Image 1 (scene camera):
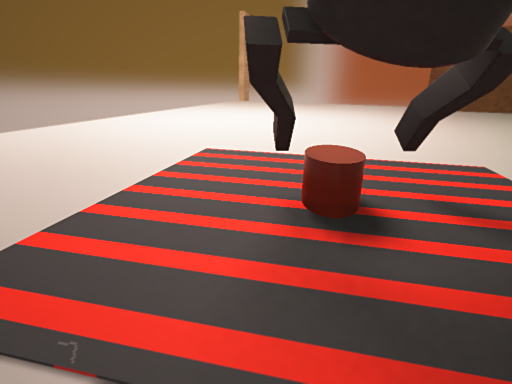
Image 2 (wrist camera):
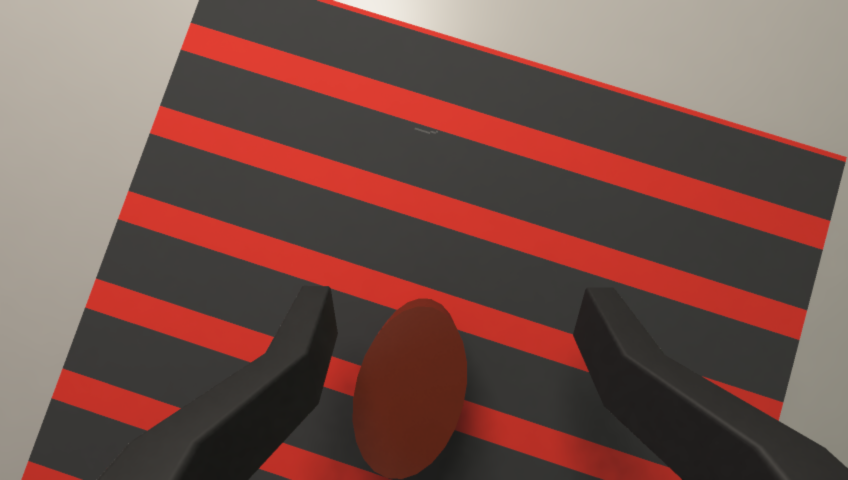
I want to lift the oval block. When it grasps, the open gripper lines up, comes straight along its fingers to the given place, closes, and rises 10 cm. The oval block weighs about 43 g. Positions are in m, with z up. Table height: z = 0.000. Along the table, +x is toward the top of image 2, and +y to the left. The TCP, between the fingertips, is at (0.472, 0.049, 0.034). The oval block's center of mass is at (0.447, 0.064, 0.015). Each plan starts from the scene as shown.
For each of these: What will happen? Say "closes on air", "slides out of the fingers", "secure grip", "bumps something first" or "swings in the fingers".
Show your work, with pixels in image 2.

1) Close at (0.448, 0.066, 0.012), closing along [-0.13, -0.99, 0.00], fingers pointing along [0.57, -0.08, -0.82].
Open fingertips: (302, 357) and (509, 386)
Their height above the table: 0.012 m
Way in: clear.
The fingers overlap it by 0.030 m from their tips.
Width at the pads: 0.035 m
Once gripped, the pads press on it head-on.
Weight: about 43 g
Center of mass: (411, 377)
The pads can hold that.
Answer: secure grip

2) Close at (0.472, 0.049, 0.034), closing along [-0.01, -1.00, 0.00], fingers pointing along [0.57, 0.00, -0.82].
Open fingertips: (334, 311) and (578, 313)
Their height above the table: 0.034 m
Way in: clear.
The fingers overlap it by 0.003 m from their tips.
They meet a corner or a slope.
That's too steep for friction to hold.
Answer: slides out of the fingers

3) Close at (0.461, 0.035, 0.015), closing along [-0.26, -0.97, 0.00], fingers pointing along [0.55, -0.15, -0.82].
Open fingertips: (389, 310) and (596, 366)
Their height above the table: 0.015 m
Way in: a finger hits the oval block at (356, 382).
Answer: bumps something first

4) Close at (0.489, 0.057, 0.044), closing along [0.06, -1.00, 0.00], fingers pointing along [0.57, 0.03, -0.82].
Open fingertips: (302, 269) and (564, 253)
Their height above the table: 0.044 m
Way in: clear.
Between the pads: nothing. They close 0.013 m to the side of it.
Answer: closes on air

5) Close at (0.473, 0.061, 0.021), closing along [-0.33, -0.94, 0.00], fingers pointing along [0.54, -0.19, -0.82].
Open fingertips: (316, 270) and (523, 343)
Their height above the table: 0.021 m
Way in: clear.
The fingers overlap it by 0.020 m from their tips.
Width at the pads: 0.034 m
Once gripped, the pads press on it about 10° from head-on.
Weight: about 43 g
Center of mass: (411, 377)
The pads can hold that.
Answer: secure grip

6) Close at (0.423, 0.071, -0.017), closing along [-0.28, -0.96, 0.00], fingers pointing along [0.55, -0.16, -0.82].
Open fingertips: (314, 386) and (483, 437)
Their height above the table: -0.017 m
Way in: a finger hits the table at (266, 452).
Answer: bumps something first
